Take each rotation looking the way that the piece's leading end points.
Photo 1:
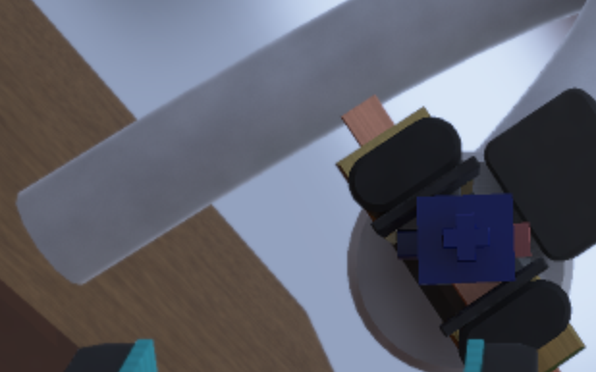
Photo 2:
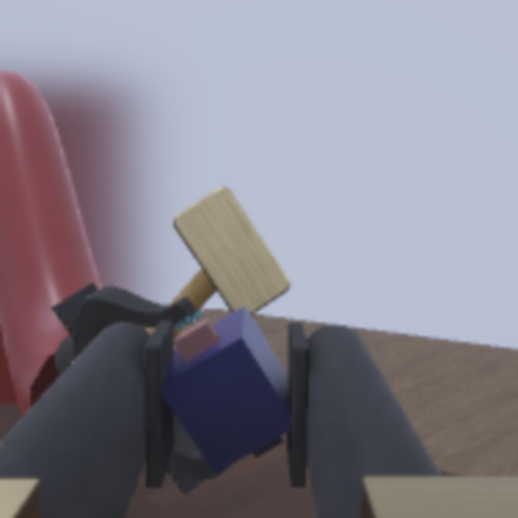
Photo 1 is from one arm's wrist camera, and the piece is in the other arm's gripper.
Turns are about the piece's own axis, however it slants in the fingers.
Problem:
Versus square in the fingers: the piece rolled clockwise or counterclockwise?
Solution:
counterclockwise
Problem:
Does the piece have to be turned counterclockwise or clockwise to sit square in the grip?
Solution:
clockwise
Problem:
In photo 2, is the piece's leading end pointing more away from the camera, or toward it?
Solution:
away
